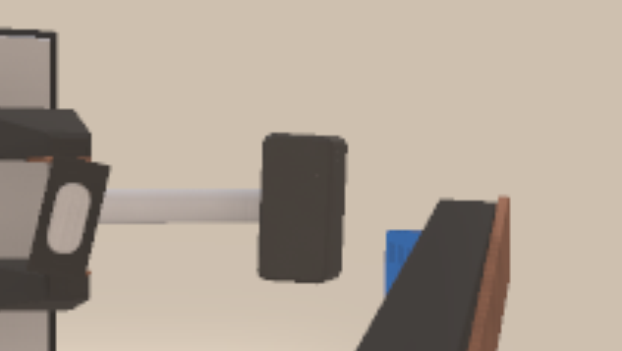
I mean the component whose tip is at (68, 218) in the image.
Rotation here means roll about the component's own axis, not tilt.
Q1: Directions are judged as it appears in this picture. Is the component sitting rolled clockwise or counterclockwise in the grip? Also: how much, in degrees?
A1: clockwise, 12.3°

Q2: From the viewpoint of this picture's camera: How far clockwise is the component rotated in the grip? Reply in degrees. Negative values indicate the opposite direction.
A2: +12.3

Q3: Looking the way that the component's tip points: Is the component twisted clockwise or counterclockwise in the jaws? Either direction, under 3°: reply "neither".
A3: counterclockwise
